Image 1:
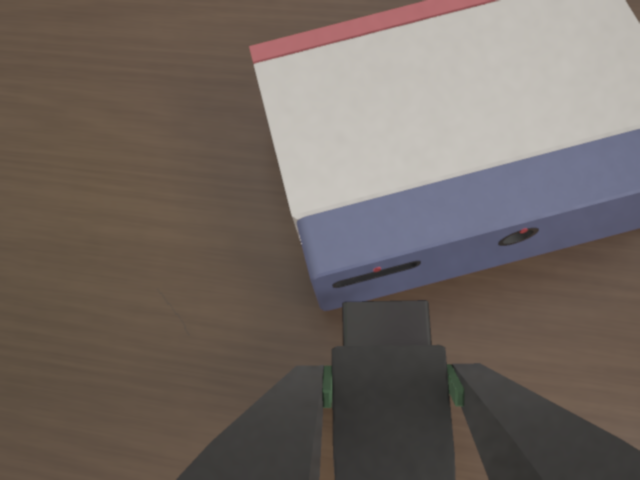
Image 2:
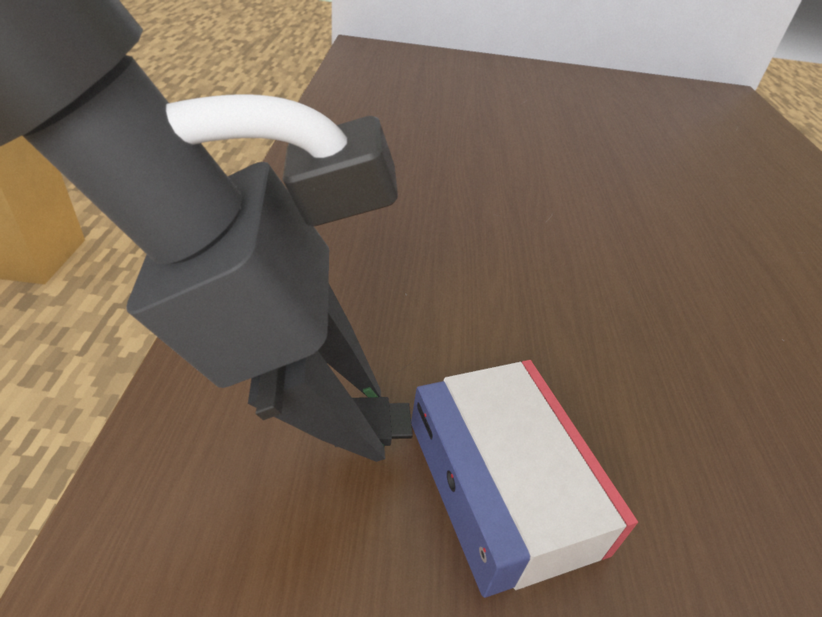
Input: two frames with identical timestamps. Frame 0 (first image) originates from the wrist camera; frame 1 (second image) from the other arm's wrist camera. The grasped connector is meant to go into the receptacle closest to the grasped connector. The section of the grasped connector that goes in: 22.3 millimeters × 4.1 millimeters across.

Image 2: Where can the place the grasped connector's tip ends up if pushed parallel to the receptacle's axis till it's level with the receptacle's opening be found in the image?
(425, 416)
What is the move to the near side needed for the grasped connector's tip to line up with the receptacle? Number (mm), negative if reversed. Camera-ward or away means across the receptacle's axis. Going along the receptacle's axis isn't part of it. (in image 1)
-2.9
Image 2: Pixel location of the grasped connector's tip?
(410, 420)
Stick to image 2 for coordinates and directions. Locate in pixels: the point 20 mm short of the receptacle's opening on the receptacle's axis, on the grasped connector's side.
(391, 428)
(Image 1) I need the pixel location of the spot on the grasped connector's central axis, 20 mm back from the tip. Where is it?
(388, 381)
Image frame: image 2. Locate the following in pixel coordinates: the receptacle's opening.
(424, 420)
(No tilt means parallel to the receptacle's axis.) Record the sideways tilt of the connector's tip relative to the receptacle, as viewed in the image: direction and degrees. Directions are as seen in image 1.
Right, 13.7°
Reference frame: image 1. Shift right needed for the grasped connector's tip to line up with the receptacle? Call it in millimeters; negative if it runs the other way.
0.1
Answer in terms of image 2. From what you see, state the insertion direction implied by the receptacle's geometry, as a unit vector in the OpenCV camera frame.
[0.94, -0.15, 0.31]
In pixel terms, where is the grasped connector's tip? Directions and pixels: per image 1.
(384, 302)
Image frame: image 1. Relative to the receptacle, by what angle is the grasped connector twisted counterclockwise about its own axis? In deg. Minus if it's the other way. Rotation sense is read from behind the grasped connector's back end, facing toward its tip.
-1.9
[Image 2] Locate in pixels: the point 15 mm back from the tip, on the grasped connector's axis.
(384, 420)
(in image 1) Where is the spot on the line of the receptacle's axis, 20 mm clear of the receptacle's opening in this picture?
(398, 346)
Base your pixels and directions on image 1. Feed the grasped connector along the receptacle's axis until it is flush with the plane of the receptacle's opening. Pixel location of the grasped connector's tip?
(375, 271)
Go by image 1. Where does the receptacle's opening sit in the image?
(376, 274)
